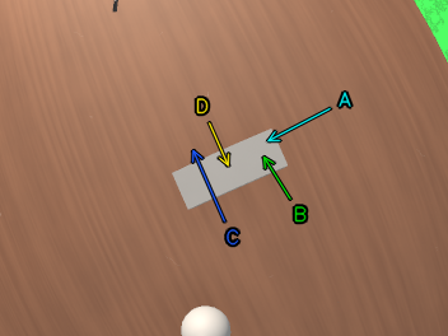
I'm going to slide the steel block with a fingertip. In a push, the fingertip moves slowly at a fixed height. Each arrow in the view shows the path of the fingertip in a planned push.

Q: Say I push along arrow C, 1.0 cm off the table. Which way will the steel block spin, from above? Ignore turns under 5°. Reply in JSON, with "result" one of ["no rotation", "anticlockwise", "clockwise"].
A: {"result": "clockwise"}
